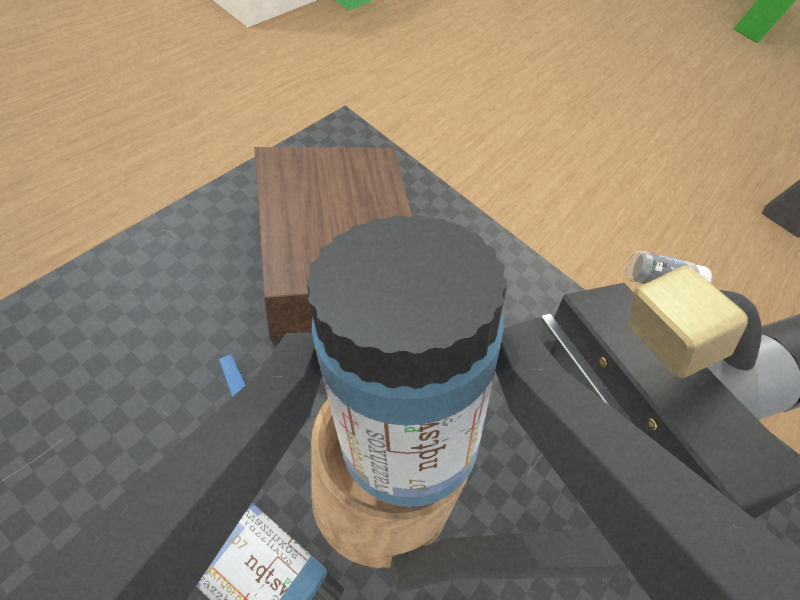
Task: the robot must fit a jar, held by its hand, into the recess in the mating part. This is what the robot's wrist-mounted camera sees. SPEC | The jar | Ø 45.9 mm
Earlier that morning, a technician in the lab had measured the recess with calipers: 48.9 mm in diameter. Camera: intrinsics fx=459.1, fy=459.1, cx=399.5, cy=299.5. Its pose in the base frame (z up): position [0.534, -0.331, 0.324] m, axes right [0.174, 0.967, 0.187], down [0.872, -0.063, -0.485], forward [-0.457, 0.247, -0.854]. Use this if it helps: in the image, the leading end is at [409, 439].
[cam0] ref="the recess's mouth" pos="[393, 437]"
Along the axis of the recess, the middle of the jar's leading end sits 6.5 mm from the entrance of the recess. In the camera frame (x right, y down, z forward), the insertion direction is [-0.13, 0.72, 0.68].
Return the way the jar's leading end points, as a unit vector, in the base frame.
[0.28, 0.16, -0.95]
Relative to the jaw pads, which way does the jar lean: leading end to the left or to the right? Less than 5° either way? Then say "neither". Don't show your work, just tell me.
neither
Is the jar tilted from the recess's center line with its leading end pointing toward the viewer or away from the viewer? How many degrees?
5° away
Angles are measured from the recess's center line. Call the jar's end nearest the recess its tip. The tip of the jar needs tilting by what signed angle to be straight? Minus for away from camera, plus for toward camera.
+5°
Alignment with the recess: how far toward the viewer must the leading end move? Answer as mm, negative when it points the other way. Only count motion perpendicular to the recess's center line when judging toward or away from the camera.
-3
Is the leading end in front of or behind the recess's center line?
In front
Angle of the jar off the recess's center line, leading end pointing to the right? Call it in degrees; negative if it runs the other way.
+8
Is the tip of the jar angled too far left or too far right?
Too far right
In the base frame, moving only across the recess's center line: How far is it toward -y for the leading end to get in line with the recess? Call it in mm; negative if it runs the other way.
+4
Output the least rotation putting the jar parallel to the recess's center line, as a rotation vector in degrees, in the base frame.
[-9, -1, -3]
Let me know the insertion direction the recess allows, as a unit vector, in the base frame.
[0.30, 0.00, -0.96]
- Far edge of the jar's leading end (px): [421, 388]
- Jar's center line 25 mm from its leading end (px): [408, 400]
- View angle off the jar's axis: 27°
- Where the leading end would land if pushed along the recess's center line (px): [407, 448]
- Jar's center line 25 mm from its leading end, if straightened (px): [421, 397]
